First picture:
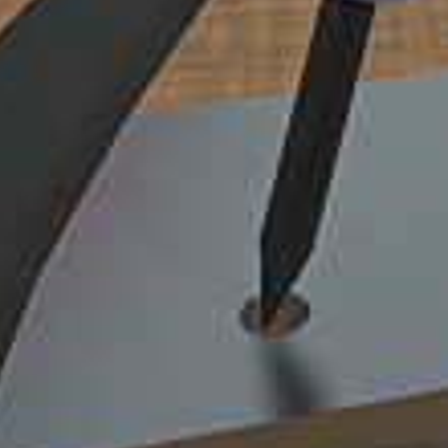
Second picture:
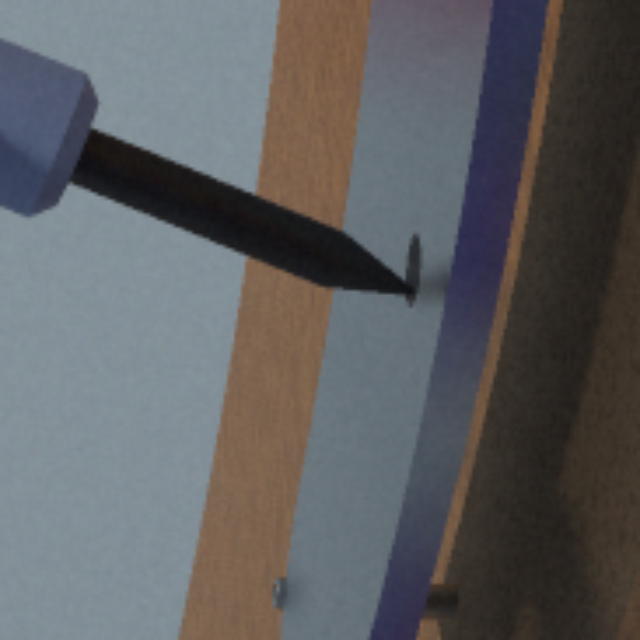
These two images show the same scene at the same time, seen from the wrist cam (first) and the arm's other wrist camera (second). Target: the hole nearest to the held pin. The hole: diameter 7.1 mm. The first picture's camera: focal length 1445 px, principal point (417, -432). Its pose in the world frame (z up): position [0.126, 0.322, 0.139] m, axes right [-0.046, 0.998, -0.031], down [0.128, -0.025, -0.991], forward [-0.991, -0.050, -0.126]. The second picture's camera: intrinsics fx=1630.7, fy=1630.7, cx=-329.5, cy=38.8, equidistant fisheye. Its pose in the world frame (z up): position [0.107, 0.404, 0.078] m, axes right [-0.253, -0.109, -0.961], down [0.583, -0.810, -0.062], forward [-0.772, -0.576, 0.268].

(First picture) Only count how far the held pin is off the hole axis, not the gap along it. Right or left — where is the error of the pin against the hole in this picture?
Left
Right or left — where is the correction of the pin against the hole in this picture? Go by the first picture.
Right
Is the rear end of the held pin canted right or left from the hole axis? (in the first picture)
right
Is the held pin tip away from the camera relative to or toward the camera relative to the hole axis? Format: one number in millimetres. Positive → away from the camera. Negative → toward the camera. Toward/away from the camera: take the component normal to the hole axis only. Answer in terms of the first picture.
-2.1
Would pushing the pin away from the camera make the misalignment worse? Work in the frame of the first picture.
No
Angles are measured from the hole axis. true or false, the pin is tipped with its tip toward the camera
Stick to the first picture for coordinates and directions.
true
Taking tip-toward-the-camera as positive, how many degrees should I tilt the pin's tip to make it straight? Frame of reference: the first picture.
-6 degrees
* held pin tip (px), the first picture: (265, 325)
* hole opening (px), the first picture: (274, 313)
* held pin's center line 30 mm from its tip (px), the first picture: (343, 25)
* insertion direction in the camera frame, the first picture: [0.03, 0.99, 0.13]
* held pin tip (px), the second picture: (411, 291)
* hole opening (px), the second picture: (413, 270)
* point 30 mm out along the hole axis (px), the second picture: (100, 249)
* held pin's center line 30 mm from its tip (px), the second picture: (120, 171)
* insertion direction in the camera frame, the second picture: [0.96, 0.06, -0.27]
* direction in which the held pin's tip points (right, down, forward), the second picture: [0.90, 0.37, -0.22]
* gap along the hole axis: 0.3 mm
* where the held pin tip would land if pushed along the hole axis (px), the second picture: (413, 292)
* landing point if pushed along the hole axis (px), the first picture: (265, 328)
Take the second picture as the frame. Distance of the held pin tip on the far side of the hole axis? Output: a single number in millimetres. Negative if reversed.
-1.2
